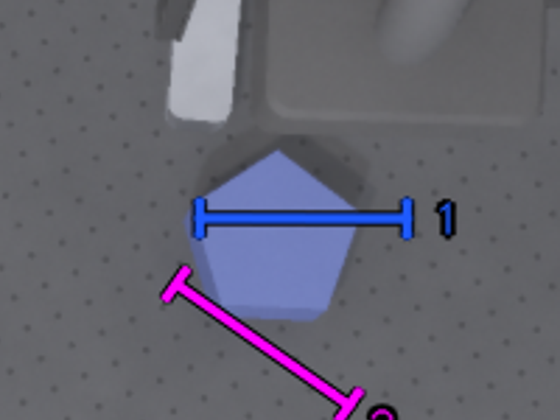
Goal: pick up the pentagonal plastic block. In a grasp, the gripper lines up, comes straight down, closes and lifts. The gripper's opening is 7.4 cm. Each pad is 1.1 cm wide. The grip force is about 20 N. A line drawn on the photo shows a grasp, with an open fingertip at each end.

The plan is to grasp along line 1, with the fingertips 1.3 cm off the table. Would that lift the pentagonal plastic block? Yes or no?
No
